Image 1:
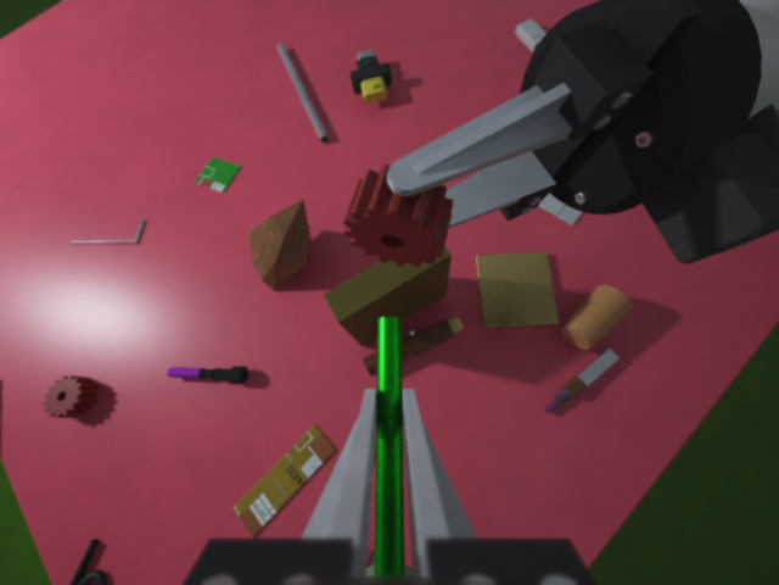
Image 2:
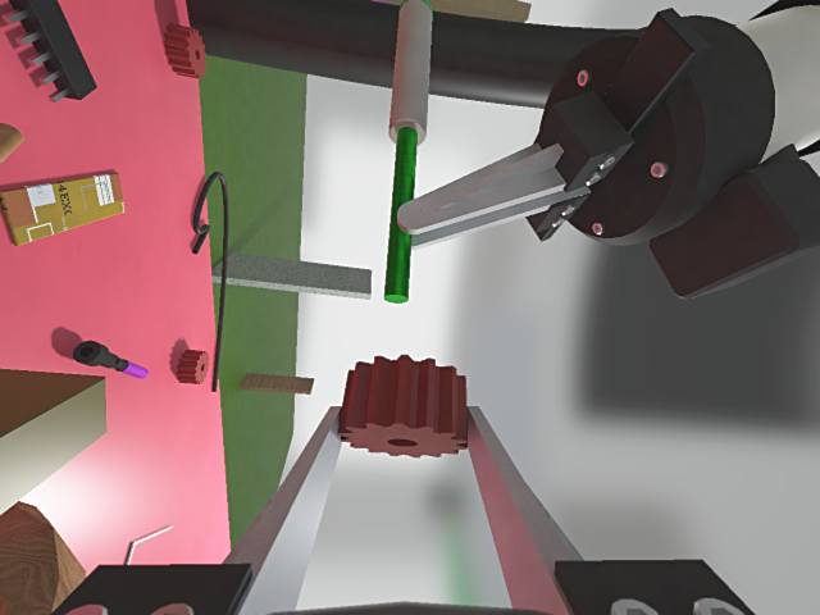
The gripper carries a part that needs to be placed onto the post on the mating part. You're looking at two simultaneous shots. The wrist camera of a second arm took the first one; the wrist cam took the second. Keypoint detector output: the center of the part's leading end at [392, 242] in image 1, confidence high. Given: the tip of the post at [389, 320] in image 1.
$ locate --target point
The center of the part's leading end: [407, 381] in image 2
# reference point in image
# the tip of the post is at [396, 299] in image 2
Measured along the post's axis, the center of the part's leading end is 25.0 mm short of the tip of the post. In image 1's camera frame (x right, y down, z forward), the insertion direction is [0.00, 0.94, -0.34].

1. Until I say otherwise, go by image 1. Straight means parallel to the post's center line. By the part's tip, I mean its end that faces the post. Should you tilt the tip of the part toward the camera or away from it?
away
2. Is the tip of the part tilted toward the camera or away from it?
toward
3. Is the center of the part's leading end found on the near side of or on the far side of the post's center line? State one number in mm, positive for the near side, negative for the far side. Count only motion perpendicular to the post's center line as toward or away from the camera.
+4.7
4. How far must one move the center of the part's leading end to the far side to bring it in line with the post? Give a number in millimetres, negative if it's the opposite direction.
+4.7
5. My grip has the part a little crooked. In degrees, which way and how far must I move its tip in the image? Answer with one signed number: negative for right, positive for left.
-15°
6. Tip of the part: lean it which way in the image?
Right
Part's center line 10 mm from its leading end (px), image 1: [399, 216]
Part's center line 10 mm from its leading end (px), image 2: [404, 416]
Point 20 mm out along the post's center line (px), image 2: [391, 363]
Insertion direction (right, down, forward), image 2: [0.05, -0.94, 0.33]
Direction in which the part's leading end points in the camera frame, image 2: [0.07, -0.82, 0.56]
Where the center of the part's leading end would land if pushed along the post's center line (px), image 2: [411, 299]
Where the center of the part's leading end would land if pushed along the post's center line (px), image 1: [392, 316]
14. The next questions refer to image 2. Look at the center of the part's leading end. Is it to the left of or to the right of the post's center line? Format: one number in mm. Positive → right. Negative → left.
+4.8
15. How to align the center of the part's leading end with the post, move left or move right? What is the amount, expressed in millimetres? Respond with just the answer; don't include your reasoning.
4.8 mm left
